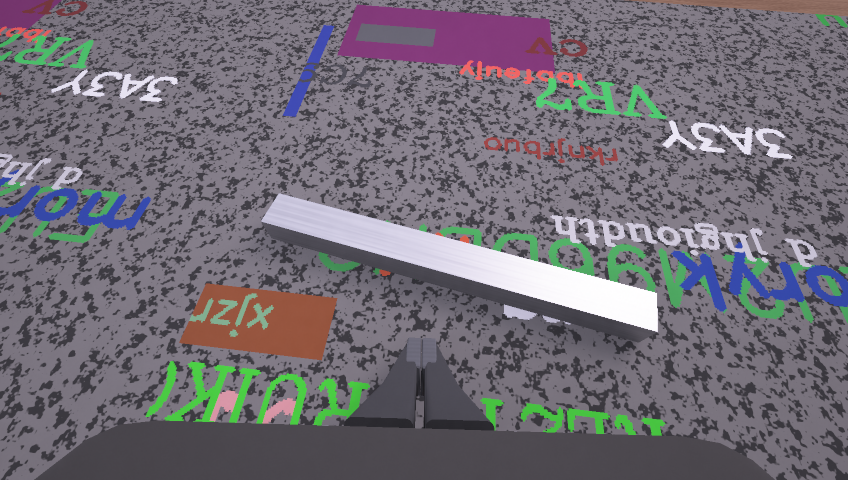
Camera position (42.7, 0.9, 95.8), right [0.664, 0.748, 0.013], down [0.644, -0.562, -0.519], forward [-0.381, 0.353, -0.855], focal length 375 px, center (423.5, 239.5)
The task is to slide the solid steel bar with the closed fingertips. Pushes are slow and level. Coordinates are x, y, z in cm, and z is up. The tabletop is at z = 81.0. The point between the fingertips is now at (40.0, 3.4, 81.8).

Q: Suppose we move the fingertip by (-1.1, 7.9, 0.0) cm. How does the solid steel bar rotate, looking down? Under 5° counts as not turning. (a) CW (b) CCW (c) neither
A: b
